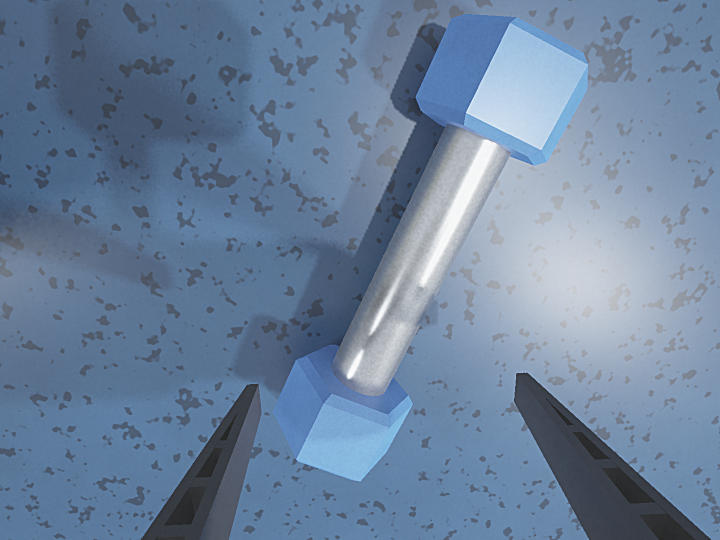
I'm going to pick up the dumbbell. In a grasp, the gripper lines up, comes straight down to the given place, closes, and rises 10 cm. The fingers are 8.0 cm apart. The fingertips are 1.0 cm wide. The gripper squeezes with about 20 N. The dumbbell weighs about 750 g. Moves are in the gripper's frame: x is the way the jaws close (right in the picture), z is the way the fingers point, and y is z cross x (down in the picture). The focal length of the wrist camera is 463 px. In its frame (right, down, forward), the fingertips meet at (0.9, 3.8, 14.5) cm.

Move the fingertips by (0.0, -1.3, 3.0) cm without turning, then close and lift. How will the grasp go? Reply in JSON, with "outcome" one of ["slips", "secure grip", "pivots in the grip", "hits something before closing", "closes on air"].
{"outcome": "slips"}
